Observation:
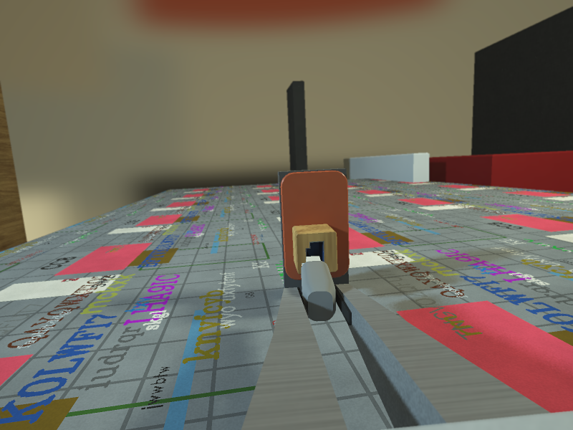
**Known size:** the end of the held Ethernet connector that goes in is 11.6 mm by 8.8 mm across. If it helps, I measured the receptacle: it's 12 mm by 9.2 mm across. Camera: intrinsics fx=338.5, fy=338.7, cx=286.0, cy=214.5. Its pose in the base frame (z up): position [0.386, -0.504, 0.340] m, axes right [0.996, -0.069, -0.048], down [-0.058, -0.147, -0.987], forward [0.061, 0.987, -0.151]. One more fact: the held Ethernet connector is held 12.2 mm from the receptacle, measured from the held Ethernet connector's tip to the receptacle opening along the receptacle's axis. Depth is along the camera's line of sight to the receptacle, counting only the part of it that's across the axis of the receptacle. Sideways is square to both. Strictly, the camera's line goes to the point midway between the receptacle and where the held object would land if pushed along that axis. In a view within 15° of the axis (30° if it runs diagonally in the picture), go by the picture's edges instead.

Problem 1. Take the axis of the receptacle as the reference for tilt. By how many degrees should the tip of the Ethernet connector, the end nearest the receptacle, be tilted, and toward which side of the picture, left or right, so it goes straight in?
4° to the left
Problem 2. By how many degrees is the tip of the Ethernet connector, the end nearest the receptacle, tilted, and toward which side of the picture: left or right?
4° to the right
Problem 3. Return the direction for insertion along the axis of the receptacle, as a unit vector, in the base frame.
[0.00, 1.00, 0.00]
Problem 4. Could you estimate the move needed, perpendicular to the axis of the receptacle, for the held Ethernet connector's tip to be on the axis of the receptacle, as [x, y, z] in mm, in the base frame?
[4.1, 0.0, 3.9]
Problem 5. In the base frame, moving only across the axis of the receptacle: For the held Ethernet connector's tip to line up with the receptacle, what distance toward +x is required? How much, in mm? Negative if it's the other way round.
4
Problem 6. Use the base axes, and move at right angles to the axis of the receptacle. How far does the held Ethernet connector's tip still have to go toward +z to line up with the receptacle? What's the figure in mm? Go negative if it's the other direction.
4
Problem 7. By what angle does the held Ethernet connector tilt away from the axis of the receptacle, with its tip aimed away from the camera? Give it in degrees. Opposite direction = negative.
3
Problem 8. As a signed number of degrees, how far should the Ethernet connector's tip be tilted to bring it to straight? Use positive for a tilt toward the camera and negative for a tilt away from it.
+3°
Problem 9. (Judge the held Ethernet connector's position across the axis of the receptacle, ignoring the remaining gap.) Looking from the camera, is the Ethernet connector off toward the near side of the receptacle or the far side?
Far side
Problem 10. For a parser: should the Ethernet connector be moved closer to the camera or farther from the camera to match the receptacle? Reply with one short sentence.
It should be moved closer to the camera.
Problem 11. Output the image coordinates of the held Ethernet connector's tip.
(313, 267)
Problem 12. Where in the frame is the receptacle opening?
(317, 253)
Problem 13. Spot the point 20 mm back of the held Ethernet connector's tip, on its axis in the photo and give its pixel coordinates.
(315, 280)
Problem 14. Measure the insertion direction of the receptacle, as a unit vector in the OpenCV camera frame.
[-0.07, -0.15, 0.99]
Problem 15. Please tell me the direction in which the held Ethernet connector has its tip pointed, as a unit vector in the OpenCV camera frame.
[0.02, -0.14, 0.99]
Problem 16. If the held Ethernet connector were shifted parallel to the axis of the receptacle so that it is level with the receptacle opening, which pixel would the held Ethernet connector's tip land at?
(309, 260)
